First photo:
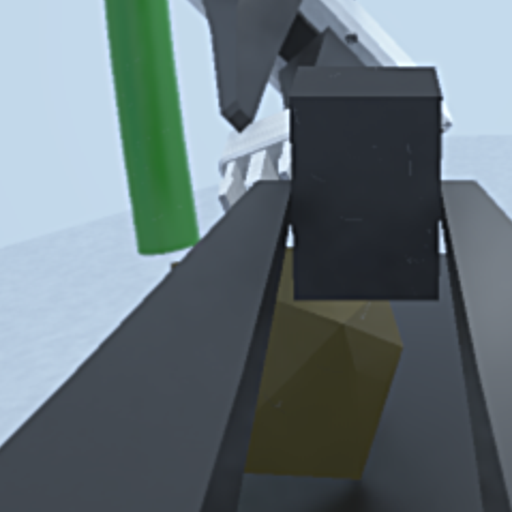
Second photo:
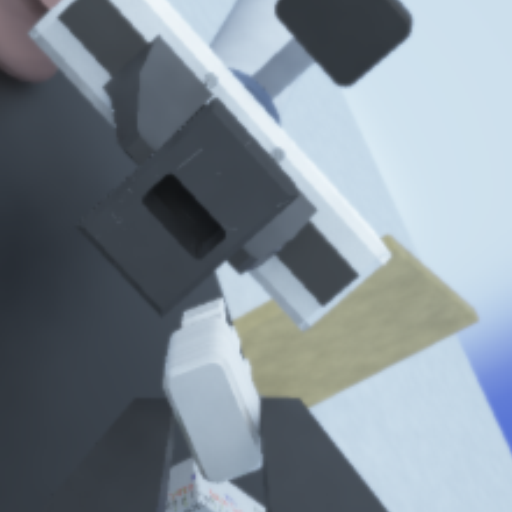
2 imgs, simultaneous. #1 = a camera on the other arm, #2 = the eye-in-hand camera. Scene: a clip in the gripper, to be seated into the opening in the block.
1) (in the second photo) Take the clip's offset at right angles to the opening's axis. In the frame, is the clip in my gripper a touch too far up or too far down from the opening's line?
down
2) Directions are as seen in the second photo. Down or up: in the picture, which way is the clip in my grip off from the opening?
down
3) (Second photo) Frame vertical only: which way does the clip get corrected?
Toward the top
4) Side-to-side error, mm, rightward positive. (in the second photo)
6.6 mm
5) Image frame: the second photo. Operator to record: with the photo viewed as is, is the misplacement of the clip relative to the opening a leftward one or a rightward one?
Rightward
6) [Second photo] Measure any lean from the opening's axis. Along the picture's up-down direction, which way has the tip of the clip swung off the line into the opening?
Upward
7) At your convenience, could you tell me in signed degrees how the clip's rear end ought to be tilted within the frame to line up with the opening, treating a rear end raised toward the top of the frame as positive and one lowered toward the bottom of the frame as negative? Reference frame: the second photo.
+2°
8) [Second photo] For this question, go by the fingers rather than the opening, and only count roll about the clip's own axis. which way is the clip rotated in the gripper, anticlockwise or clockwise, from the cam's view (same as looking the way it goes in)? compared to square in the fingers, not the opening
anticlockwise
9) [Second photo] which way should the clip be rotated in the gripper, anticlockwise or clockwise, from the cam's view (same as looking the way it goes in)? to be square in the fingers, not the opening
clockwise
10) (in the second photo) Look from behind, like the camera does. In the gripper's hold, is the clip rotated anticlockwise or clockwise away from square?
It's rotated anticlockwise by 21 degrees.
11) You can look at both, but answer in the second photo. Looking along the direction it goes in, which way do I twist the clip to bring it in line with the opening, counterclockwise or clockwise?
Twist it 21° counterclockwise.
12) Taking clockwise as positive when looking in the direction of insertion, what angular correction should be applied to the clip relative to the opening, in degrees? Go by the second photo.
-21°
